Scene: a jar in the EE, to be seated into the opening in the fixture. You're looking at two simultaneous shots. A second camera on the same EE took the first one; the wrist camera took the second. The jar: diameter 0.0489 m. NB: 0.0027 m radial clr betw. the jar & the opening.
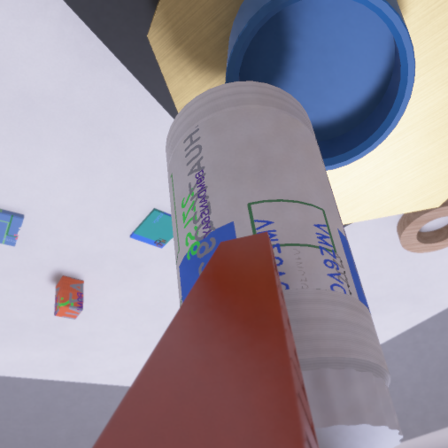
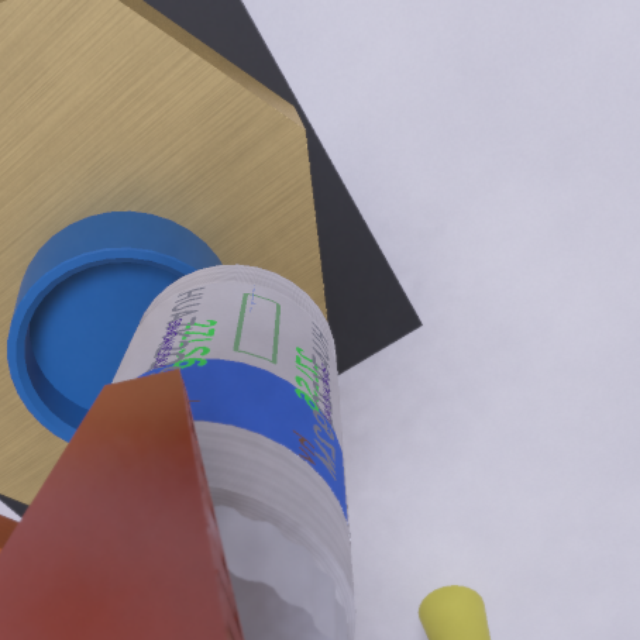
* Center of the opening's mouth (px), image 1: (318, 92)
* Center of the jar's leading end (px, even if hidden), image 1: (239, 147)
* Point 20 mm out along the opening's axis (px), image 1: (322, 125)
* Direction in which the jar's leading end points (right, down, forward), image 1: [-0.15, -0.87, 0.47]
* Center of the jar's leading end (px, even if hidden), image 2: (232, 364)
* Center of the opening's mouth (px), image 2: (126, 364)
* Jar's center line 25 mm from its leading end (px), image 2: (223, 412)
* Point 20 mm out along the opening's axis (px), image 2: (124, 407)
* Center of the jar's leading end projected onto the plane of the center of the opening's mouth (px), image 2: (227, 330)
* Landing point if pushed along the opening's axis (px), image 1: (241, 119)

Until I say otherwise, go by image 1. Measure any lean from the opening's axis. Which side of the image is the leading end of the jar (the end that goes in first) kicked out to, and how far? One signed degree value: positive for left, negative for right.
9°

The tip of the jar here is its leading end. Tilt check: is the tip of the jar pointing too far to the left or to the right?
left

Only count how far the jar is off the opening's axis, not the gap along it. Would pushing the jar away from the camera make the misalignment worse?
Yes

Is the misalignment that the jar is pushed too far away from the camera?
Yes

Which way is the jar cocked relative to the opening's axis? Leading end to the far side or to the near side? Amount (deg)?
8 degrees to the near side

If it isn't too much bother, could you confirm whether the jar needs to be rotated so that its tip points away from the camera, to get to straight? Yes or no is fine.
Yes
